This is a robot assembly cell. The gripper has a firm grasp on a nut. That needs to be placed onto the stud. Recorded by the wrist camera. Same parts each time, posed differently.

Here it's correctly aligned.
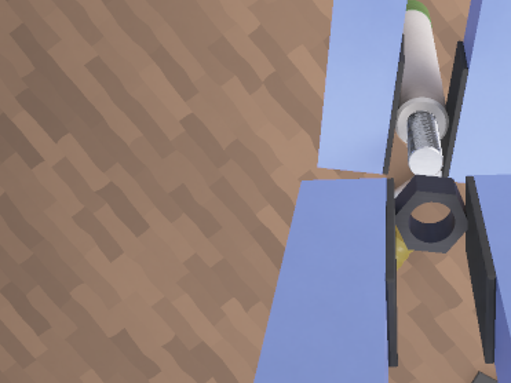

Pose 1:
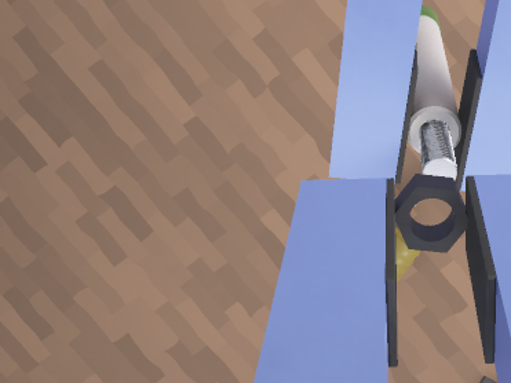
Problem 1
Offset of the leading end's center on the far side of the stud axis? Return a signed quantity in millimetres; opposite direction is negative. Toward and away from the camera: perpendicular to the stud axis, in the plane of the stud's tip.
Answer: -0.9
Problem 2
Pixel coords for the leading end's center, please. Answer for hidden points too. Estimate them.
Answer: (430, 204)
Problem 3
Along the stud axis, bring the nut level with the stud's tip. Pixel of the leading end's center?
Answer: (426, 170)
